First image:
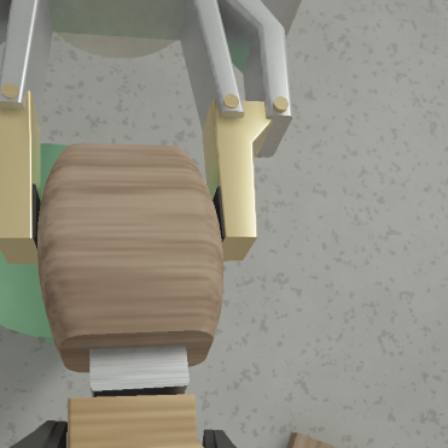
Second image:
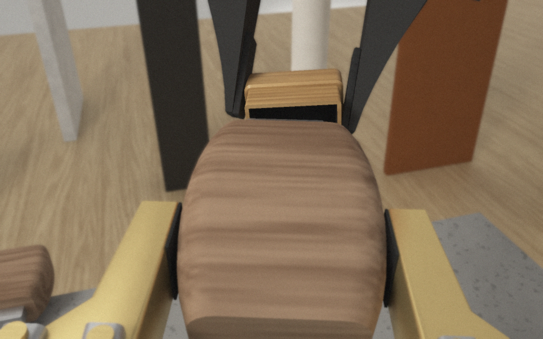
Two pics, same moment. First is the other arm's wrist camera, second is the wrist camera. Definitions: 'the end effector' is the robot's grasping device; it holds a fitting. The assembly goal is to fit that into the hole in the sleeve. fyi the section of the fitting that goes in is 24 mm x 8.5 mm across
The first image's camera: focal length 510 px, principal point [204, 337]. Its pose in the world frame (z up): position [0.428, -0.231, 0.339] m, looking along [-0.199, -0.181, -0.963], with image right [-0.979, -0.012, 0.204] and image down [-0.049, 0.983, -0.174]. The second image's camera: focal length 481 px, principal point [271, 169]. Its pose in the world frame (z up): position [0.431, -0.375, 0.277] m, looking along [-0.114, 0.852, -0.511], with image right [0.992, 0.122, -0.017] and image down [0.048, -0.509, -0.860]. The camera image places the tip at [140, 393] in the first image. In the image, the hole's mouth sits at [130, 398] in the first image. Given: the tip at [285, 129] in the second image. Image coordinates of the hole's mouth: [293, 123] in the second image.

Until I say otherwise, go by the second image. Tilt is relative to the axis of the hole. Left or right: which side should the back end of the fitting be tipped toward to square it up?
Left

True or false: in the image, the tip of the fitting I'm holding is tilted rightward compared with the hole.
False

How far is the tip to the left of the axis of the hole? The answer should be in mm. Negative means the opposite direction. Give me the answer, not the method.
+3

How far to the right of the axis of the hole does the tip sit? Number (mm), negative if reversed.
-3

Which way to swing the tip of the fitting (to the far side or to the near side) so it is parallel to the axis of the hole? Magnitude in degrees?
far side, 13°

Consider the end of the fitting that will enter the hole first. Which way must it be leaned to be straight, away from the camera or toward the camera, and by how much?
Away from the camera, 13°

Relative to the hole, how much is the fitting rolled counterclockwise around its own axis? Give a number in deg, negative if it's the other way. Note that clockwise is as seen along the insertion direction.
-6

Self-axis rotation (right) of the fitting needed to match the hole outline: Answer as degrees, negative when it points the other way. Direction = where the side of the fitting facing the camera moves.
-6

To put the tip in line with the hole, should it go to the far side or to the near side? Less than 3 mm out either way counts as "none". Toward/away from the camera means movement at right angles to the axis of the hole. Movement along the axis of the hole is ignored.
none

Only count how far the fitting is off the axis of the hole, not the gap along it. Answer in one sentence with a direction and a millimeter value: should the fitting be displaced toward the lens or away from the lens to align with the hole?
It should be displaced 2 mm toward the lens.
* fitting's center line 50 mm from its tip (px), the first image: [129, 229]
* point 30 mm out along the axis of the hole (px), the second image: [291, 175]
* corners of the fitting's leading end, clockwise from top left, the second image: [248, 118], [322, 120], [320, 139], [249, 137]
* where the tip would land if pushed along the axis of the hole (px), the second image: [285, 127]
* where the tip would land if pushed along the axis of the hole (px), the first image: [140, 398]

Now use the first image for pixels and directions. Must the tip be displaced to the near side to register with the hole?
yes

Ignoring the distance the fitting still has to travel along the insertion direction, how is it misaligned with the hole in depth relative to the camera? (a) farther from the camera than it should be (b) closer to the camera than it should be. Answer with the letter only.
a

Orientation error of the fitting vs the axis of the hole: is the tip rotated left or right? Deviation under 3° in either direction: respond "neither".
neither

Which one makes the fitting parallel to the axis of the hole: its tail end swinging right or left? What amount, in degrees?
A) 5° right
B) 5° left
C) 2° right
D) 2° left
C
